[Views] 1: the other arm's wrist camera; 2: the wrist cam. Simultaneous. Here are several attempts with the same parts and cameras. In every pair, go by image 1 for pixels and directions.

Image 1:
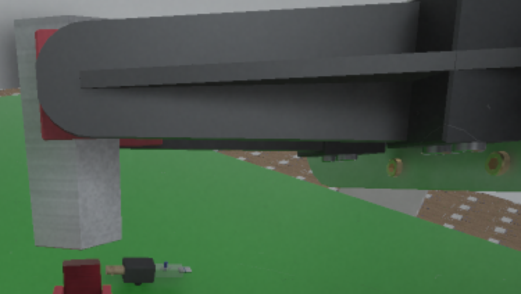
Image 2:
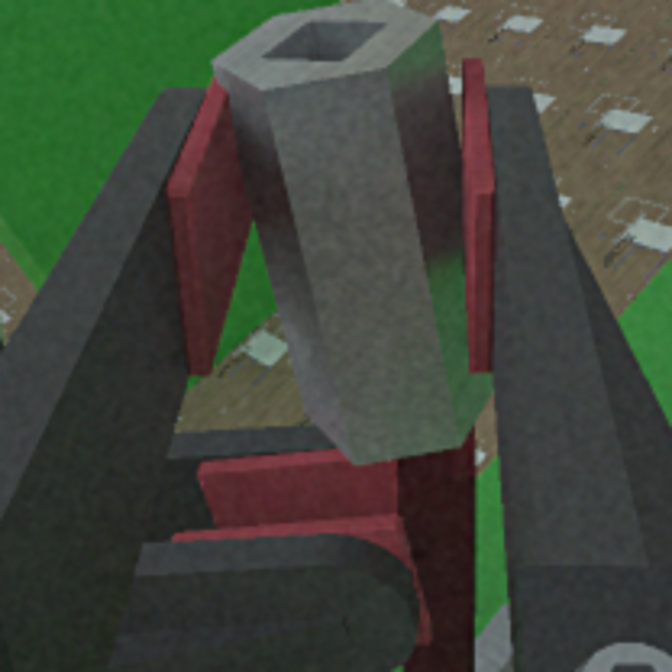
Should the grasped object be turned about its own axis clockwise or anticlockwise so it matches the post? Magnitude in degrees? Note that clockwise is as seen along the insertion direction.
Anticlockwise, 26°

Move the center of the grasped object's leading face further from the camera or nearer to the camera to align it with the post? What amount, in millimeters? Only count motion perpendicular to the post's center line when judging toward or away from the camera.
Further, 3.9 mm

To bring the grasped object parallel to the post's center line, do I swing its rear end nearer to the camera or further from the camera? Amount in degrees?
Further, 9°

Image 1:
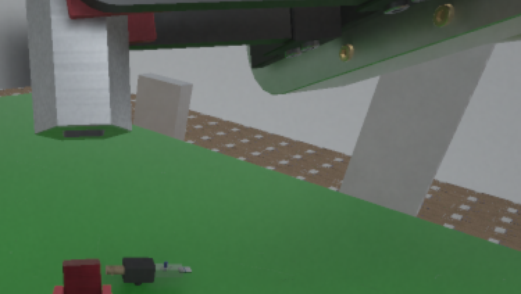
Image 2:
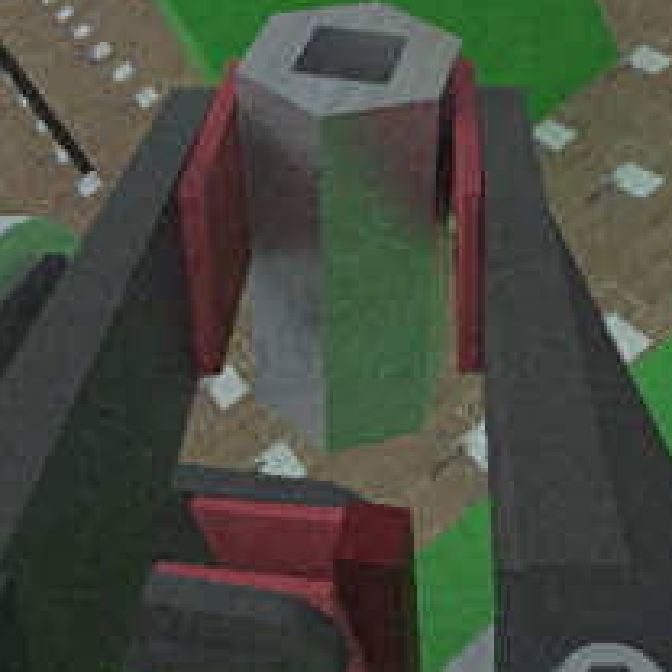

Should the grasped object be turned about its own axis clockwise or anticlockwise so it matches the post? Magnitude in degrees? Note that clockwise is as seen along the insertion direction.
0°

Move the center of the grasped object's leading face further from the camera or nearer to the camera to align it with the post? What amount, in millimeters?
Nearer, 0.1 mm

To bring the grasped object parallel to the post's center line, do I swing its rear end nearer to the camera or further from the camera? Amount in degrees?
Nearer, 4°
